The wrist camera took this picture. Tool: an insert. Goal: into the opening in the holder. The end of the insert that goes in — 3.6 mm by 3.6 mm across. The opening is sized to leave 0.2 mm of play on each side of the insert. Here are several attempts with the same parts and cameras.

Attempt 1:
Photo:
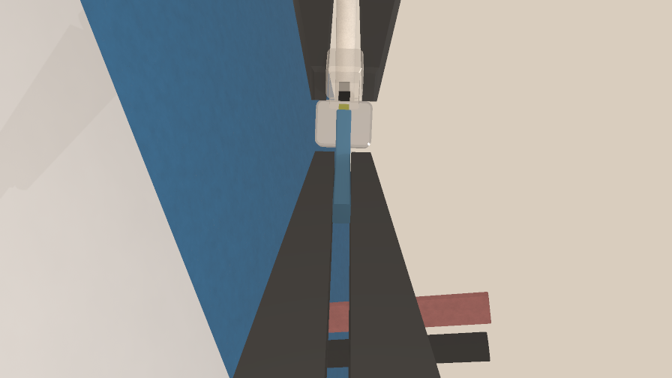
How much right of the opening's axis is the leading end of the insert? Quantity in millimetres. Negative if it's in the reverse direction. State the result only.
0.0
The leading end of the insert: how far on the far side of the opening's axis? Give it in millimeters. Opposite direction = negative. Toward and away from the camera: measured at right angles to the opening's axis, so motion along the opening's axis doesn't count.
0.0
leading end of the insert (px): [343, 108]

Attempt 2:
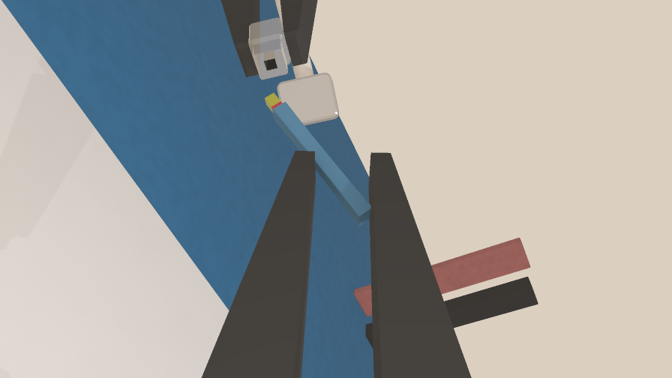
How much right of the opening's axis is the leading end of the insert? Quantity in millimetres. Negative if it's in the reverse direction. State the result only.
-0.9
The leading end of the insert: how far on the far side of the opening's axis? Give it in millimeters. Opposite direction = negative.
-4.3
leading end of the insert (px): [269, 98]

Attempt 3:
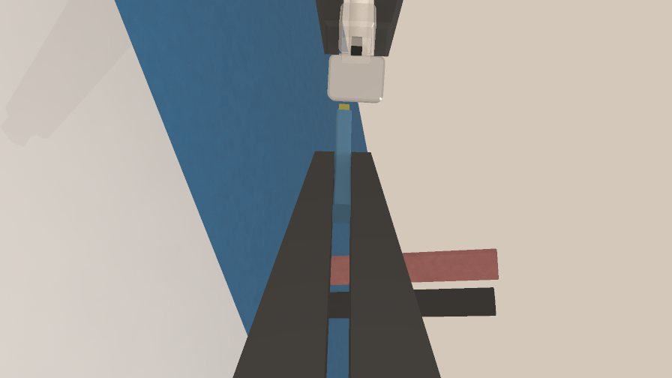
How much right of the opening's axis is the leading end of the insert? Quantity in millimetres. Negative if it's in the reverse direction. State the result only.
-3.3
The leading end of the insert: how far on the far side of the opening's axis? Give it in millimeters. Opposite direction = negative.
7.7
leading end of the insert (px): [343, 108]

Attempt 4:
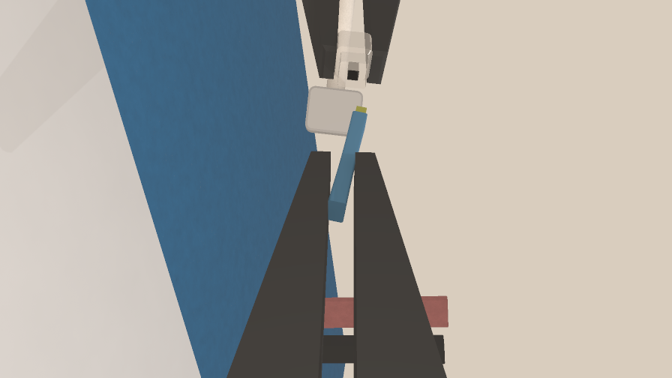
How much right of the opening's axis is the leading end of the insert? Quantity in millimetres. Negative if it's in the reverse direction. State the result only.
2.8
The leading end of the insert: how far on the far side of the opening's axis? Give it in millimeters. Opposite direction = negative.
0.5
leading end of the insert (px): [361, 110]
